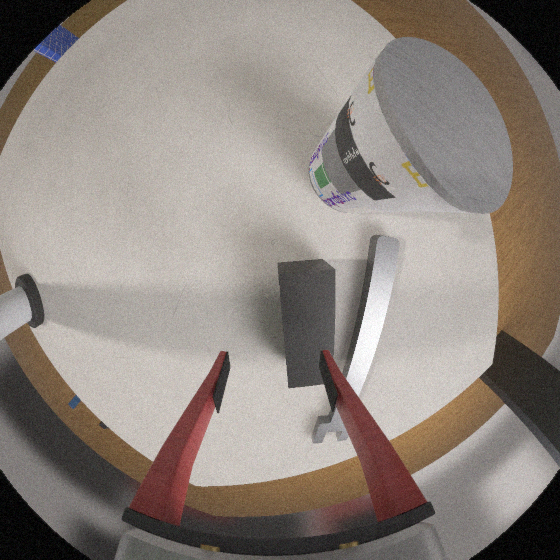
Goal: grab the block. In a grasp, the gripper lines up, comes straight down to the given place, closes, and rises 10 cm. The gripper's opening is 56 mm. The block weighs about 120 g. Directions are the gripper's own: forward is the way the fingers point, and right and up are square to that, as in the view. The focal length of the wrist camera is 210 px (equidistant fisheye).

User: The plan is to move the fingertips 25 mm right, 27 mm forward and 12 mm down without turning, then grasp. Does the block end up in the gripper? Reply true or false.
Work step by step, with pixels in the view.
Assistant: Open fingertips: (270, 350) and (342, 347)
Their height above the table: 34 mm
Way in: clear.
The fingers overlap it by 3 mm from their tips.
Width at the pads: 37 mm
Once gripped, the pads press on it head-on.
Weight: about 120 g
Center of mass: (306, 326), 12 mm horizontally from the middle of where it's gripped
The pads can hold that.
Answer: true
